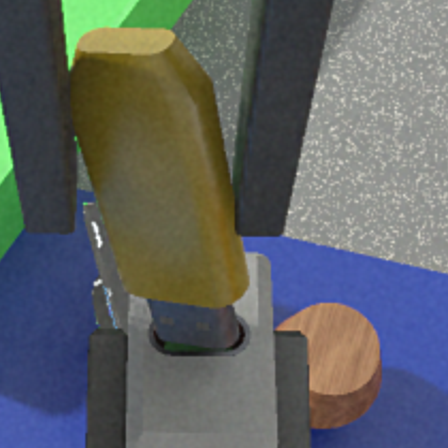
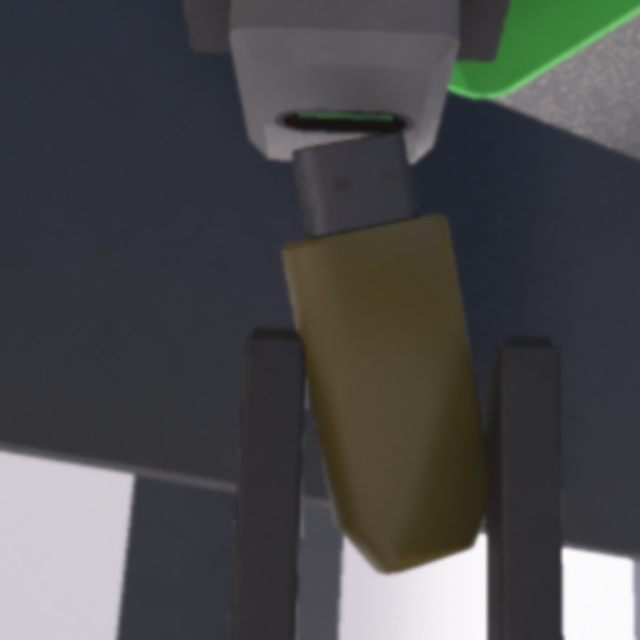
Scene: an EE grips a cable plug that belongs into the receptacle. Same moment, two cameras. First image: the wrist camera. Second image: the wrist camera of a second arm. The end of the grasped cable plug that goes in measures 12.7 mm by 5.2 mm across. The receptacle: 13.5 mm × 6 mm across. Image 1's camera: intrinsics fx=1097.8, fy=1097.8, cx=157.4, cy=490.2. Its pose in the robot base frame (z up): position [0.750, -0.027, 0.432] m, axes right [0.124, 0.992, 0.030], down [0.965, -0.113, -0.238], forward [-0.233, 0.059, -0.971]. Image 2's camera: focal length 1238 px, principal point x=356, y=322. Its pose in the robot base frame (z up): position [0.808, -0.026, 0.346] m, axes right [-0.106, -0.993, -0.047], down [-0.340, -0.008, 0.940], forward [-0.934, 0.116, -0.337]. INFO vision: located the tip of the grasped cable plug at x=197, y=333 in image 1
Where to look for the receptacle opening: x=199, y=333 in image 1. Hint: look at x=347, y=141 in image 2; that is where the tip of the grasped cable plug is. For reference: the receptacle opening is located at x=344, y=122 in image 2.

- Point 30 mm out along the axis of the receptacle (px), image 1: x=210, y=204
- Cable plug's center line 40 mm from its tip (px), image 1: x=136, y=87
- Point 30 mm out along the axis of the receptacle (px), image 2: x=336, y=399
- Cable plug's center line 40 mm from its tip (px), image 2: x=415, y=504
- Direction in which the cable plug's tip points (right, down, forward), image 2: [-0.18, -0.98, -0.09]
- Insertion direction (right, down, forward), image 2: [0.03, -0.98, 0.18]
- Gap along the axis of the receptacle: 3 mm
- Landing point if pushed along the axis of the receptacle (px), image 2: x=348, y=118
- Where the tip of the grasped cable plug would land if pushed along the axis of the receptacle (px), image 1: x=197, y=342
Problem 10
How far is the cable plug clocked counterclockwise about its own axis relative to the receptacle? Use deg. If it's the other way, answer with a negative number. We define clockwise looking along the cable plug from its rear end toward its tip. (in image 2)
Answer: -22
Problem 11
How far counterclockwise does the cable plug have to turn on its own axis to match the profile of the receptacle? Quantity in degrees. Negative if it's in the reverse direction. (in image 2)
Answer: +22
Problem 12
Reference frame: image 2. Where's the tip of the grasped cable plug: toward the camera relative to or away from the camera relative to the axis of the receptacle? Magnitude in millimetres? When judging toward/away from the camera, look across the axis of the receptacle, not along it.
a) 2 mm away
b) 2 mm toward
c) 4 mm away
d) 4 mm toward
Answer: b
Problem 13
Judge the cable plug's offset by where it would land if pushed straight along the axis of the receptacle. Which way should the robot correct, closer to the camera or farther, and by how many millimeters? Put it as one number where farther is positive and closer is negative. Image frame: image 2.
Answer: +2 mm
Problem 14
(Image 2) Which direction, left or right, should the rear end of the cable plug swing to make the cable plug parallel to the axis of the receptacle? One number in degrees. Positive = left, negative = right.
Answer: +12
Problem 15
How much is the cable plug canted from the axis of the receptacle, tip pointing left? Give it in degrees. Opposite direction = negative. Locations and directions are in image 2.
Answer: +12
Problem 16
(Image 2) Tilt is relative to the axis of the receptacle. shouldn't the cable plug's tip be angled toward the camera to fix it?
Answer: no
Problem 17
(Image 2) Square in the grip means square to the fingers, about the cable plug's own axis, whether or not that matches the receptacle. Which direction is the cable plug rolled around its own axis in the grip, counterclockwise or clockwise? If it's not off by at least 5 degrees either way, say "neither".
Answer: Clockwise
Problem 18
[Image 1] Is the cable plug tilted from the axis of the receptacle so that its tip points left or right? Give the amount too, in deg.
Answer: Right, 14 degrees
